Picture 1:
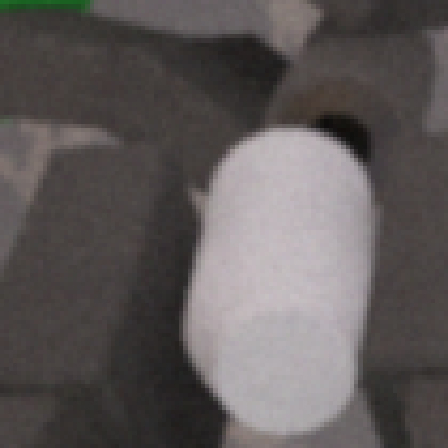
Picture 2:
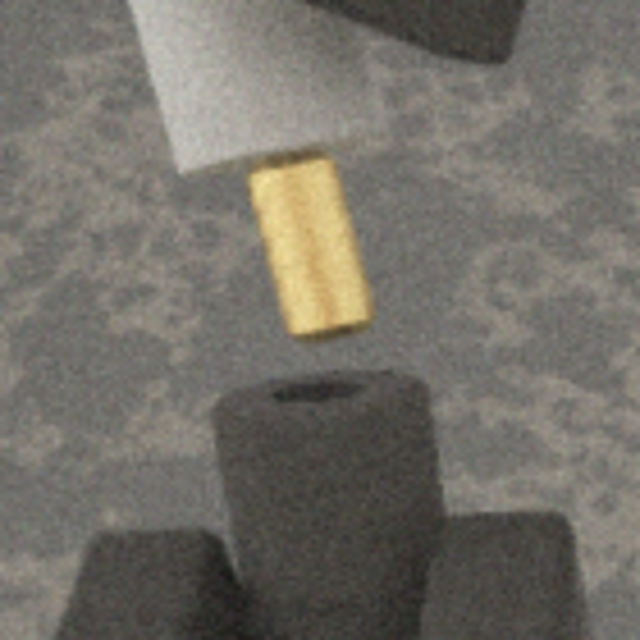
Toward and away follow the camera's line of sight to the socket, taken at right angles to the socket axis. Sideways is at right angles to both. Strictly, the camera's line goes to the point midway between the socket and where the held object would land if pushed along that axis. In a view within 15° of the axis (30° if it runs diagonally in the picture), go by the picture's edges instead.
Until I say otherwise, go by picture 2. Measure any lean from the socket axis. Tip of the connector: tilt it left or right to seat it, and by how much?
Left by 7°
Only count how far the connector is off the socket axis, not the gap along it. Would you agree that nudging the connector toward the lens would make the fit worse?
Yes
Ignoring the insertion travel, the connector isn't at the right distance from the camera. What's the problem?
It's too close to the camera.
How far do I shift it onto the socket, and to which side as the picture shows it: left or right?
1 mm to the left
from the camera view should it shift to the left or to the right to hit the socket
to the left
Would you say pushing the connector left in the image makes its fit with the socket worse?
No
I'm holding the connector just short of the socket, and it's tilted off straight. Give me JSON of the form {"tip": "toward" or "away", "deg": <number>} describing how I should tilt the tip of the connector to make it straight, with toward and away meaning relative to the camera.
{"tip": "away", "deg": 8}
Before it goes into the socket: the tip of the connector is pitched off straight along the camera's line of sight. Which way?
Toward the lens
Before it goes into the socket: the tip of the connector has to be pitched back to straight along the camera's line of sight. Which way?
Away from the lens
